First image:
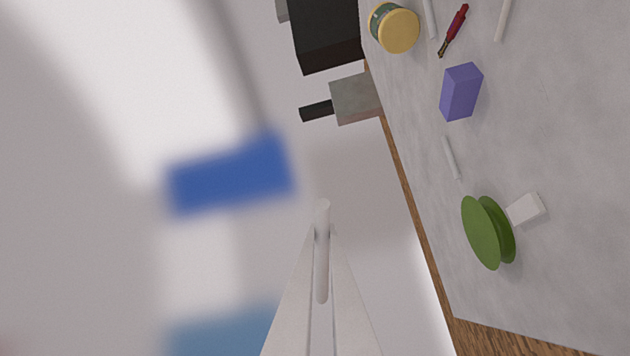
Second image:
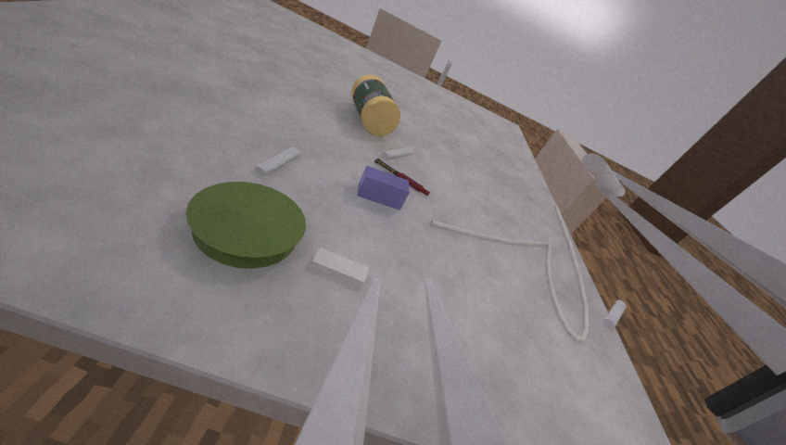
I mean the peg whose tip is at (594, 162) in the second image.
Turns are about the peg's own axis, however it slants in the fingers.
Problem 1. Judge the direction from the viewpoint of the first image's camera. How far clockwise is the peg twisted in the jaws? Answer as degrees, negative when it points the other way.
5
